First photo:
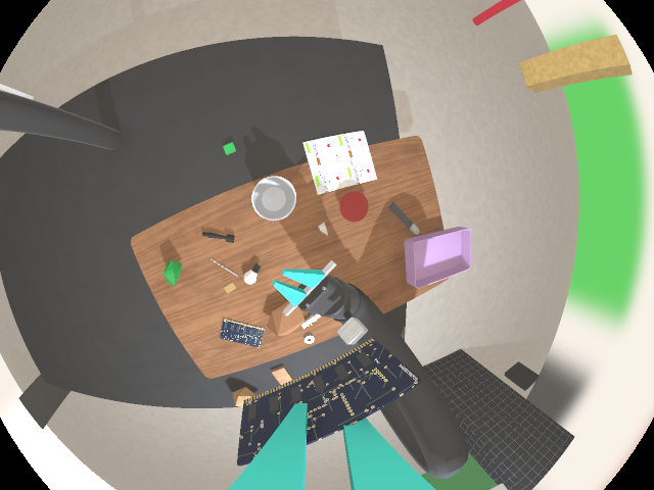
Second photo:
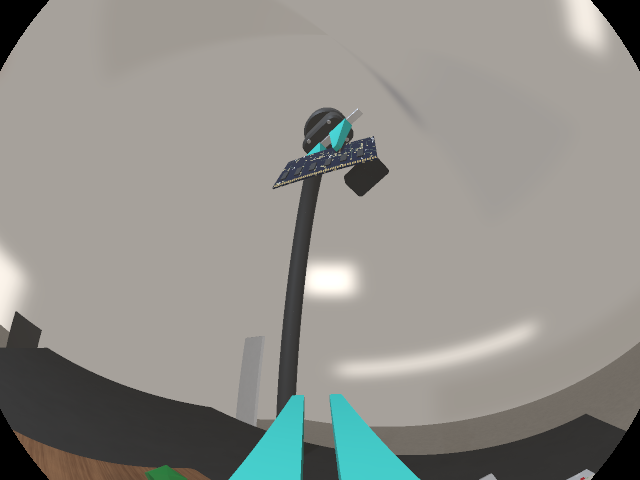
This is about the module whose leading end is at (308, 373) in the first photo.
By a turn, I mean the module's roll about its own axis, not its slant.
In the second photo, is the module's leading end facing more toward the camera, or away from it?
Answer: Toward

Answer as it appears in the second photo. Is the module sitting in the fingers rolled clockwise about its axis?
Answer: Yes

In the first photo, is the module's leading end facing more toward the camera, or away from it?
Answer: Away

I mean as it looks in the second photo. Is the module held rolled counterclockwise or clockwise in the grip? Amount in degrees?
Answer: Clockwise, 24.2°

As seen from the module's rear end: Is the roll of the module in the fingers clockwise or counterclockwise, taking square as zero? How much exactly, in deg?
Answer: Counterclockwise, 24.2°

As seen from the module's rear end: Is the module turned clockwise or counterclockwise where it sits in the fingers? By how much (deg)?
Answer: Counterclockwise, 24.2°
